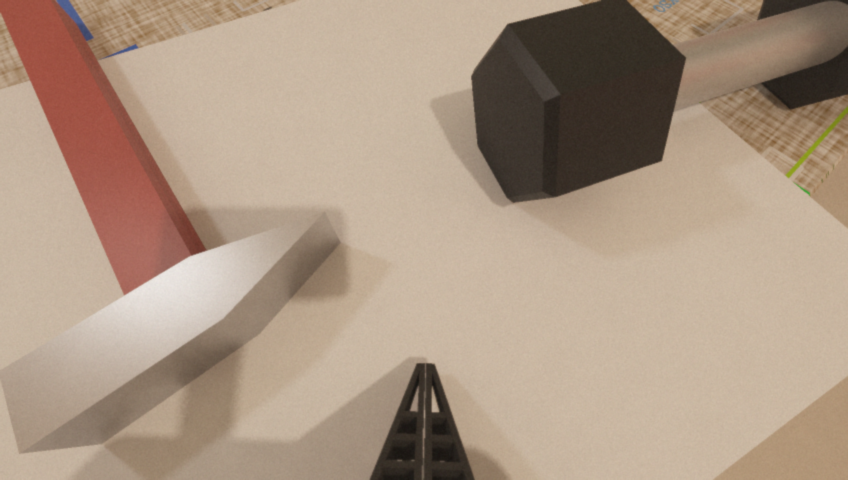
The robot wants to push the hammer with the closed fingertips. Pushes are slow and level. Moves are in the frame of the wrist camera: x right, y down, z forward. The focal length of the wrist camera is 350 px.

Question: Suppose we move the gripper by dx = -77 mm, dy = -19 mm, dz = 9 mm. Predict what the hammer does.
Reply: It slides along with almost no turn.

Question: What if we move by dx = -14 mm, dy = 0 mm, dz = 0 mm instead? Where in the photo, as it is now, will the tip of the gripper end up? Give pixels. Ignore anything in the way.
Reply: [381, 368]

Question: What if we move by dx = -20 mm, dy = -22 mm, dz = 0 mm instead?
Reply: [362, 300]
